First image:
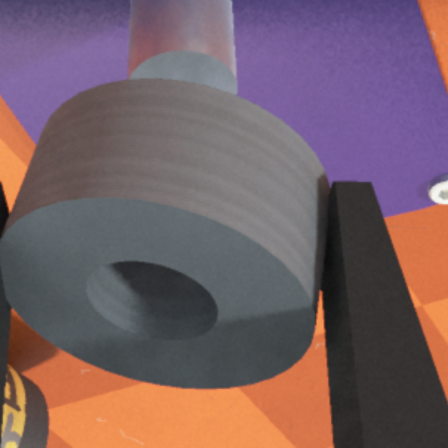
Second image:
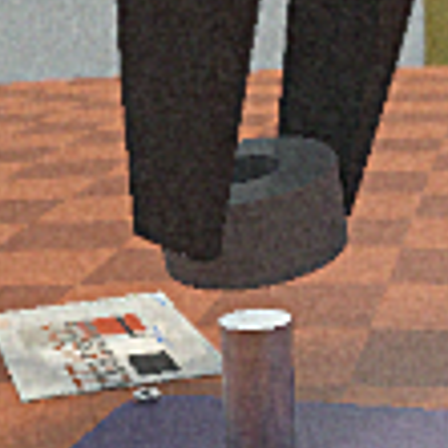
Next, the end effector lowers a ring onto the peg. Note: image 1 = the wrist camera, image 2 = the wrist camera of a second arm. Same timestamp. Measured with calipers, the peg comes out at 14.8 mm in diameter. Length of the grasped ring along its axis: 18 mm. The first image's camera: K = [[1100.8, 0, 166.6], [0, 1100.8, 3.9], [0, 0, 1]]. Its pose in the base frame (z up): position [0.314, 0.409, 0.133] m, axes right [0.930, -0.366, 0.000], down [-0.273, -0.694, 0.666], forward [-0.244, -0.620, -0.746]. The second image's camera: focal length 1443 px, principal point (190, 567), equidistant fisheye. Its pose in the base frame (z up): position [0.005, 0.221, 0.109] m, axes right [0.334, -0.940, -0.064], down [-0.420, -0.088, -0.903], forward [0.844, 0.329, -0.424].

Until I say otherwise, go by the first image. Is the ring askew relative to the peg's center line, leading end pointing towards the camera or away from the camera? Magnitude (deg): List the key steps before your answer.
If it were straight, the ring would be seen about 51° from end-on
It's seen about 52° from end-on
Its rear end leans 52 - 51 = 1° away from the camera, so its leading end points towards the camera
So: towards, 1°
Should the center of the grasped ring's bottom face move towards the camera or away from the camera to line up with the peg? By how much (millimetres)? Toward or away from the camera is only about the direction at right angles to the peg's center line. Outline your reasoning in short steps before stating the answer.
The first image: leading end at (182, 181), peg at (182, 90)
The second image: leading end at (257, 251), peg at (255, 319)
Let g be the gap along the axis, d the offset away from the first image's camera, and s the offset to the right in the first image
s ≈ -0.2 mm
In the first image it looks 11.4 mm out along the axis: 0.72 g + 0.69 d = 11.4
In the second image it looks 13.6 mm out along the axis: 0.96 g - 0.17 d + 0.21 s = 13.6
Solving: g = 14.5 mm, d = 1.4 mm
So: towards, 1.4 mm
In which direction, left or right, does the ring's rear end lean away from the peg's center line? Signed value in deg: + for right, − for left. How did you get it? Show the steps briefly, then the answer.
Leading end at (182, 181)
10 mm back along its center line: (165, 247)
If it were straight, that would be at (182, 247)
The difference has a component of 17.5 px left
At about 8.43 px/mm, that's 17.5 / 8.43 = 2.1 mm
Its rear end leans asin(2.1 / 10) = 12° that way, so its leading end points right
So: -12
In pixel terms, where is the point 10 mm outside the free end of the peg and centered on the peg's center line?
(183, 146)
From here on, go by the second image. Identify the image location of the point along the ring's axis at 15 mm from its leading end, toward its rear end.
(244, 181)
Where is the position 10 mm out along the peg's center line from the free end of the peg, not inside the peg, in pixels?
(252, 271)
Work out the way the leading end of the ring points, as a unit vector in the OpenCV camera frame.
[0.19, 0.81, 0.56]
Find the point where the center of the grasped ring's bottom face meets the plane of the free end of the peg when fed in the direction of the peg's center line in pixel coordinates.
(260, 320)
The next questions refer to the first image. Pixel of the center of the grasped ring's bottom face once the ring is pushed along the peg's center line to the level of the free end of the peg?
(181, 97)
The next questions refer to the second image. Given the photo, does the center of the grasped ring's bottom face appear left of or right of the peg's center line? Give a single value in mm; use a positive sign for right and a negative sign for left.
1.1
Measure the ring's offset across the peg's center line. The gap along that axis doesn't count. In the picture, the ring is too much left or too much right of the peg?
Too much right
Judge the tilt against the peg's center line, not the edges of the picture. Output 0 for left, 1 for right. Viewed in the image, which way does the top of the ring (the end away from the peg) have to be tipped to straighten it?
1
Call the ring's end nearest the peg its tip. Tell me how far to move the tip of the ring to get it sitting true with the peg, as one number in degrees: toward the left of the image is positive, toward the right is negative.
7°
